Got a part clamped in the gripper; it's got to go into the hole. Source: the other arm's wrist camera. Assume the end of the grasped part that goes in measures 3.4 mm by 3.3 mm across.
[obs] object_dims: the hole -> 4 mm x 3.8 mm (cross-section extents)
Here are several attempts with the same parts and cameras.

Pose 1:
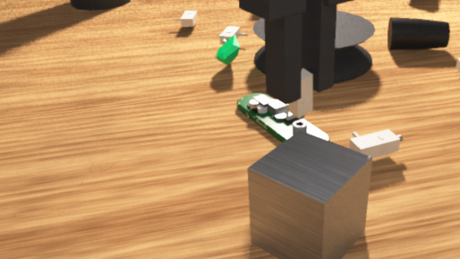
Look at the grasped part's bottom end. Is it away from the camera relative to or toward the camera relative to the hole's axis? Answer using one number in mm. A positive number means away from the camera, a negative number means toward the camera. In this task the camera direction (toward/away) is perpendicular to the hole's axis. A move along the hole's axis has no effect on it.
1.1

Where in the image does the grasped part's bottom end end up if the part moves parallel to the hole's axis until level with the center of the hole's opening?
(301, 122)

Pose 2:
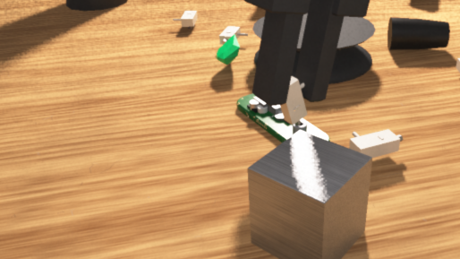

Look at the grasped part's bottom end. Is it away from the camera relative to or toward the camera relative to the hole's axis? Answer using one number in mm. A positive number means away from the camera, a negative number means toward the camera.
-1.5

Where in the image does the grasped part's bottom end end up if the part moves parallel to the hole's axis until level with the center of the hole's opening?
(297, 125)

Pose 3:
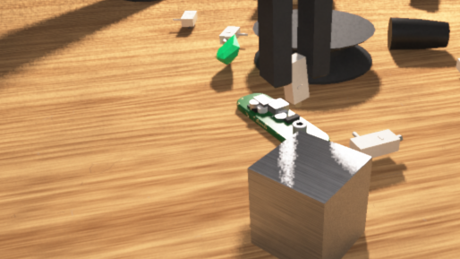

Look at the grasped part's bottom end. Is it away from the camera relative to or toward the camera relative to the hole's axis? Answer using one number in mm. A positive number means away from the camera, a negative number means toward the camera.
-0.7

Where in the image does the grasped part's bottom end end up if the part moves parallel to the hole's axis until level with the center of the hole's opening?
(298, 124)

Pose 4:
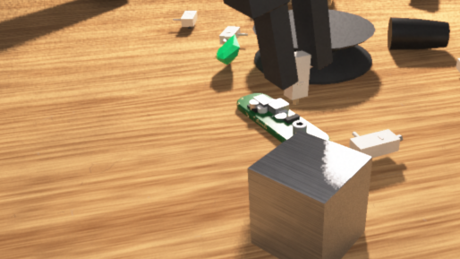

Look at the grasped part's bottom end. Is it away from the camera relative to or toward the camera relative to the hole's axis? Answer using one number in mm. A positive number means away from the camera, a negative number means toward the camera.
2.6

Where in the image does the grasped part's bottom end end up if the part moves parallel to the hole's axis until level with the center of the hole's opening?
(295, 121)

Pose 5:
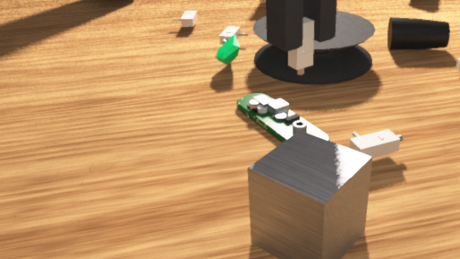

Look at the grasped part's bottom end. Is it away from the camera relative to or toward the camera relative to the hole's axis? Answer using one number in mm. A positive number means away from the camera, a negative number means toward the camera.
0.0

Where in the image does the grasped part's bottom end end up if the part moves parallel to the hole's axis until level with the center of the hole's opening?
(299, 123)

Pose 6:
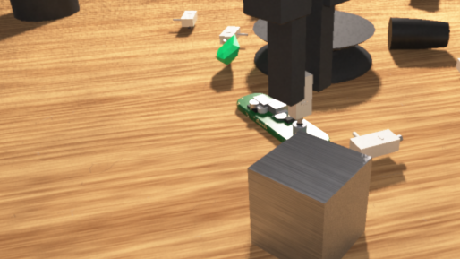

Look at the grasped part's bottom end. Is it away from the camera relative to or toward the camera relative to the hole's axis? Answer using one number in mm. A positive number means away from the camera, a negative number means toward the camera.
0.1

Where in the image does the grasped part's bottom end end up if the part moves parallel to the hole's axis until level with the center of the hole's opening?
(299, 123)

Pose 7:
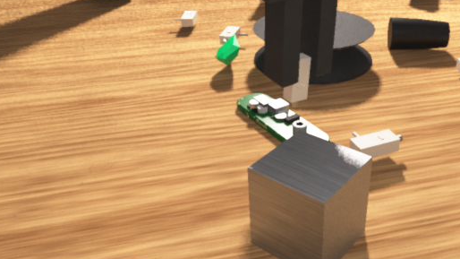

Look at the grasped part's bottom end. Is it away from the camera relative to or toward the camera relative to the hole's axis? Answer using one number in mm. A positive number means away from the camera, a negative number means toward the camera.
0.1

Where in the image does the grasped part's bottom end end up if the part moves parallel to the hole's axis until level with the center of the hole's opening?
(294, 123)
